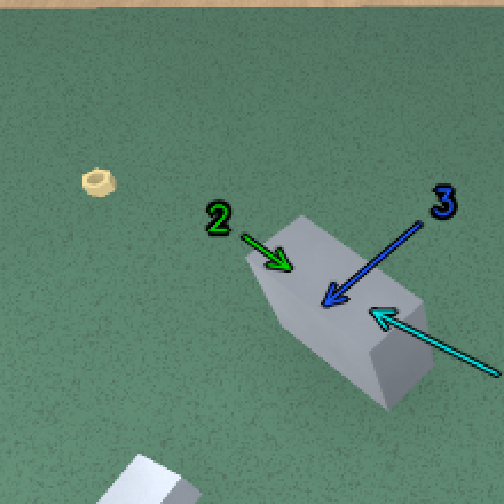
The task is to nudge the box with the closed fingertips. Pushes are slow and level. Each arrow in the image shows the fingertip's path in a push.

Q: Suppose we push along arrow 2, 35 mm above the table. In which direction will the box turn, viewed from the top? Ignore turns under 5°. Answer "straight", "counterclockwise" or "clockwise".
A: straight

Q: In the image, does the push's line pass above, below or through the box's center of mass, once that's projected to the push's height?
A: Through it

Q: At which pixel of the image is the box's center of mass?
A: [346, 315]

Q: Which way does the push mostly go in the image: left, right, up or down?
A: right

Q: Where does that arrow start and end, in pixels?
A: From [244, 236] to [288, 268]
